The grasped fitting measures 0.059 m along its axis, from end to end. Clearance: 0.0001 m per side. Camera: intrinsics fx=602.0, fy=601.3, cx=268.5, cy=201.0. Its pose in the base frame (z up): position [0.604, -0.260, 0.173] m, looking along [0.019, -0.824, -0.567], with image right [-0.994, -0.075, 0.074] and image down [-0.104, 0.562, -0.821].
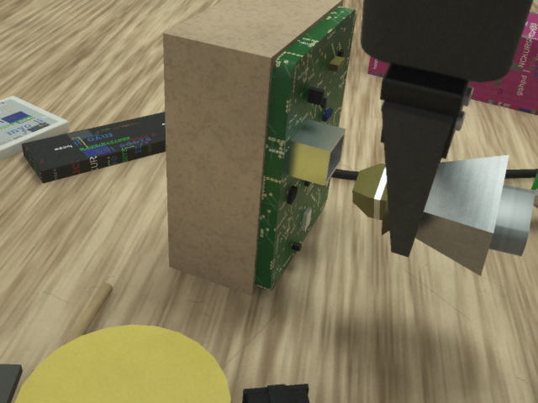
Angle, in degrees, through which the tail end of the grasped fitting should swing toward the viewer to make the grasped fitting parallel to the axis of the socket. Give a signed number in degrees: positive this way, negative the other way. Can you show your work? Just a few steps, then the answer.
If it were straight, the grasped fitting would be seen about 81° from end-on
It's seen about 80° from end-on
Its tail end leans 81 - 80 = 1° toward the viewer, so its tip points away from the viewer
Answer: -1
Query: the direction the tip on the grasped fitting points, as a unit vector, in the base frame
[0.95, -0.31, -0.07]
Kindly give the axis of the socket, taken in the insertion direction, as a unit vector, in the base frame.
[0.95, -0.32, 0.00]
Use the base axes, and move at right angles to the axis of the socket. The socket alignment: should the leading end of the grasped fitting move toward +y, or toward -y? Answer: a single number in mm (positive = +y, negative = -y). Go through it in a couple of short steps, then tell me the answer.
Move toward the bottom of the picture ≈ -8.2 mm, along [0.17, 0.49, -0.85]
Move away from the viewer ≈ -1.1 mm, along [-0.27, -0.81, -0.52]
y: -8.2 × 0.49 + -1.1 × -0.81 = -3.1 mm
Answer: -3.1
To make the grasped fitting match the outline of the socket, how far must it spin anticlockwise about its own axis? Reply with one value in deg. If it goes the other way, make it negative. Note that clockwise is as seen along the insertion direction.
-20
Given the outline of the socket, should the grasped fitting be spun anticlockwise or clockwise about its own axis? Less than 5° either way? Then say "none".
clockwise
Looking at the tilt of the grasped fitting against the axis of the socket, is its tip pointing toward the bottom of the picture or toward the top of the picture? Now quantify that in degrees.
4° down
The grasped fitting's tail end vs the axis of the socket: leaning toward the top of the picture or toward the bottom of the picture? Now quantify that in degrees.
4° up
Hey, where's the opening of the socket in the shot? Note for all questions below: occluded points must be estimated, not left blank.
(335, 157)
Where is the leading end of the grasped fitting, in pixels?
(356, 186)
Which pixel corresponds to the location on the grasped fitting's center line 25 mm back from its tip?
(425, 201)
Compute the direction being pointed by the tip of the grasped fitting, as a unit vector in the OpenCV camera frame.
[-0.93, -0.22, 0.31]
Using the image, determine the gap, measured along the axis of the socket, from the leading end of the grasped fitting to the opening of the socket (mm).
10.1
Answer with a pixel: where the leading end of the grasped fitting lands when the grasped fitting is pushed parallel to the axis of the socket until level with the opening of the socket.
(329, 178)
